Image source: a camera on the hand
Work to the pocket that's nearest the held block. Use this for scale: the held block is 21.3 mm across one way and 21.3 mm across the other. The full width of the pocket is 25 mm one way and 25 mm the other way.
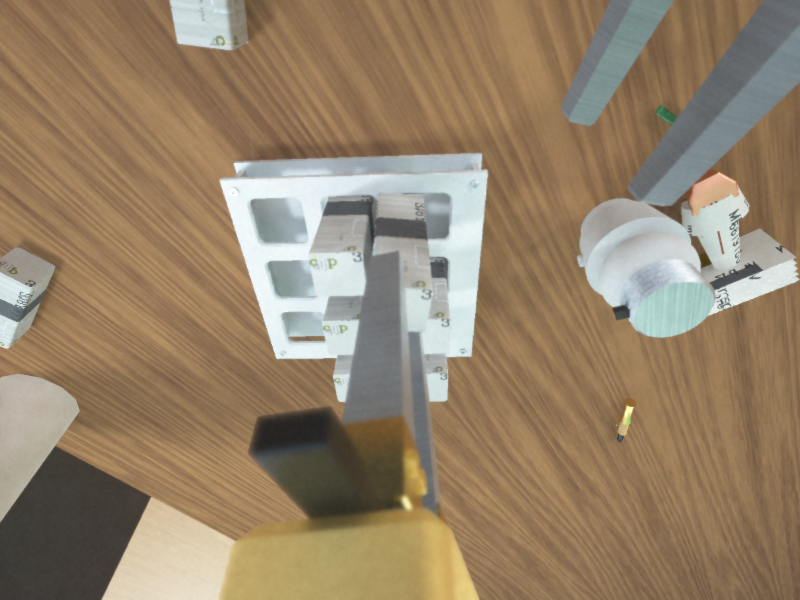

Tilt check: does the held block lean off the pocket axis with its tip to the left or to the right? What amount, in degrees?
left, 2°
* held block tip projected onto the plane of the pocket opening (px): (398, 212)
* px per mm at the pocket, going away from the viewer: 1.9

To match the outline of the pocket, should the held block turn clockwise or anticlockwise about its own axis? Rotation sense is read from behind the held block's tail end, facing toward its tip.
anticlockwise

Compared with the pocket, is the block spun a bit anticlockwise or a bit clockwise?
clockwise

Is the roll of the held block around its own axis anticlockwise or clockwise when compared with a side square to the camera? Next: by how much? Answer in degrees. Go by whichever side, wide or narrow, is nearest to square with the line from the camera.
clockwise, 6°
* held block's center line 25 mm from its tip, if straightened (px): (397, 242)
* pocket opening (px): (423, 219)
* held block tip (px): (398, 214)
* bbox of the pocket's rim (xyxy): [396, 193, 450, 242]

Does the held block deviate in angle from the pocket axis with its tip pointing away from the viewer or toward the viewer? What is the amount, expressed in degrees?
toward, 4°

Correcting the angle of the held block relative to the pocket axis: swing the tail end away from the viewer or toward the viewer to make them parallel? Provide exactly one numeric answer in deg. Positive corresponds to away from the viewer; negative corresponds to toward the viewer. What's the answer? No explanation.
-4
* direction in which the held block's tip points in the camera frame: [-0.01, -0.67, 0.74]

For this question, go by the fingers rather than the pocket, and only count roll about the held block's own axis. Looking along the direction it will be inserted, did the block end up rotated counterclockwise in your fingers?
No

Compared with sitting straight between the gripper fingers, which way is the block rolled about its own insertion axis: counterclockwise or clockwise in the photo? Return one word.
clockwise

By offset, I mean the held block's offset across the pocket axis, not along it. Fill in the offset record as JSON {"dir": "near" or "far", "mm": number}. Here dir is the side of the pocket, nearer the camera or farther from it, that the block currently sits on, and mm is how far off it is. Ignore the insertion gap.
{"dir": "near", "mm": 3}

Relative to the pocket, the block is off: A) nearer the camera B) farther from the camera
A
